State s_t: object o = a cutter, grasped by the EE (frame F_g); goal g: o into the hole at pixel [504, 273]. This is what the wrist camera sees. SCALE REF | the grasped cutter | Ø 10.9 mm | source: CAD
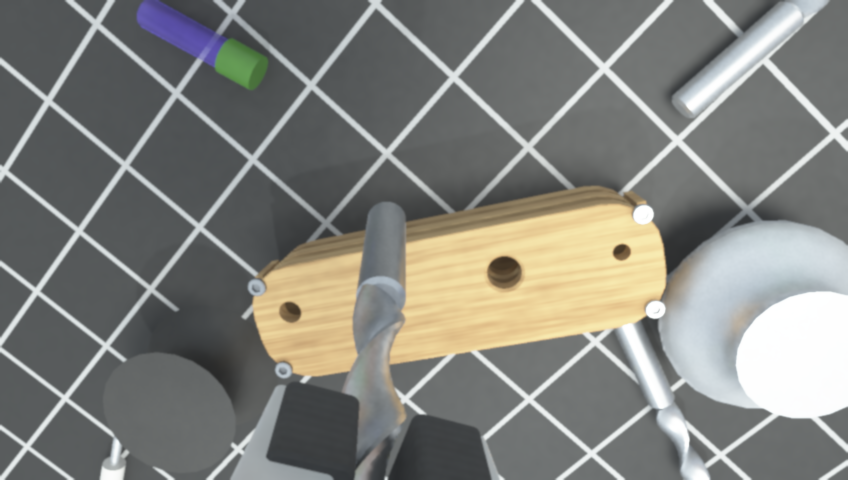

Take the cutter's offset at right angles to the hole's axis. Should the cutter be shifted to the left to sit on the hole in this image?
No

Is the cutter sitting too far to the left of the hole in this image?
Yes

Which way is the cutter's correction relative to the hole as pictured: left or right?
Right

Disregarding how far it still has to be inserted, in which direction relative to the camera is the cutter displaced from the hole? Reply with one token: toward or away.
toward

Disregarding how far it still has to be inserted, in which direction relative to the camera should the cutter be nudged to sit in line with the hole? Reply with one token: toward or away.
away

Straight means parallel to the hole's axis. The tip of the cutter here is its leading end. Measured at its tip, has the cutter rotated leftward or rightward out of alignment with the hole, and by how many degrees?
Leftward, 8°

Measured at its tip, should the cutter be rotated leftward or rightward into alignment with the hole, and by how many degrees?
Rightward, 8°

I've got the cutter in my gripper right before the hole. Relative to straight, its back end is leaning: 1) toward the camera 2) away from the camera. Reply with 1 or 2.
2

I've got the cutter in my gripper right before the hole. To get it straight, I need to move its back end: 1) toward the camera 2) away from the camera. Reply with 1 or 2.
1

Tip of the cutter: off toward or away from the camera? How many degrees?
Toward, 8°
